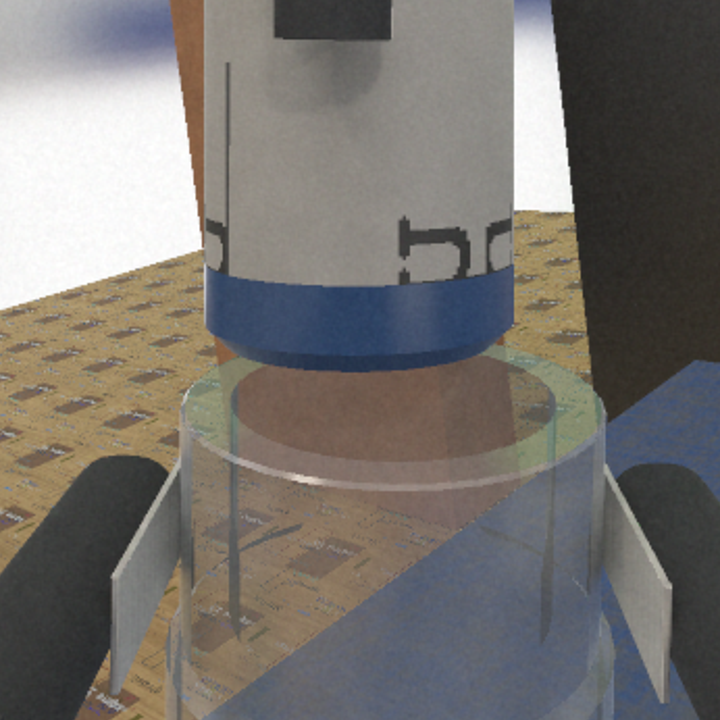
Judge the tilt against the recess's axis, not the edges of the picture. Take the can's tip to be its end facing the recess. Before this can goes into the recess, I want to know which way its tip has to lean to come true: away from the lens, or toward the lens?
Away from the lens
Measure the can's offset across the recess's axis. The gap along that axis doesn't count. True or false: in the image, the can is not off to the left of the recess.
False
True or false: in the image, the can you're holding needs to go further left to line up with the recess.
False
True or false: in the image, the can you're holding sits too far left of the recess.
True
